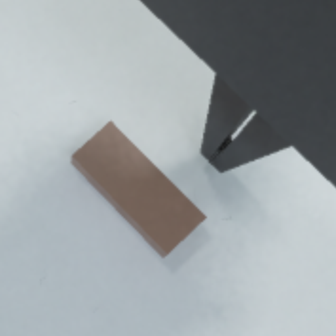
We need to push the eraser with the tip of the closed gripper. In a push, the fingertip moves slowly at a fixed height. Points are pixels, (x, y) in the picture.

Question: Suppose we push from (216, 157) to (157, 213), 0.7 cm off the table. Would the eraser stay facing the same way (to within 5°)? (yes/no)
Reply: no
